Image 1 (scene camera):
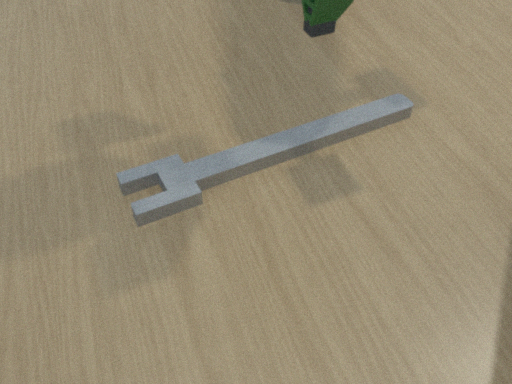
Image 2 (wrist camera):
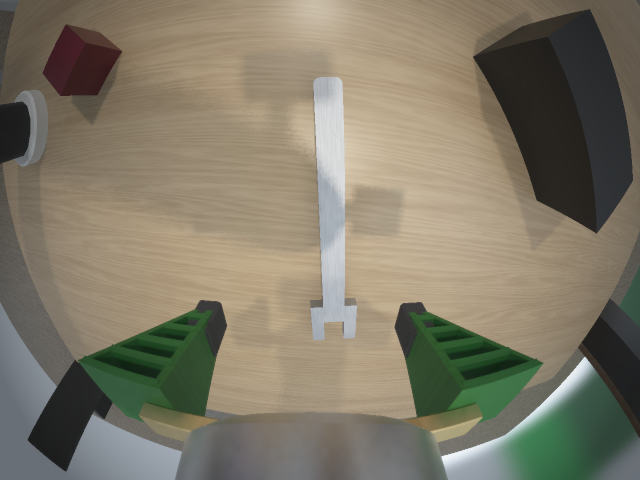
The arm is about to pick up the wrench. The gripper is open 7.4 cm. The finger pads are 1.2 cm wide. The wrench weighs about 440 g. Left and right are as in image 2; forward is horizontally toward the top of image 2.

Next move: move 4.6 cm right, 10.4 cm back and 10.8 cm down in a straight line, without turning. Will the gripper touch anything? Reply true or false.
true
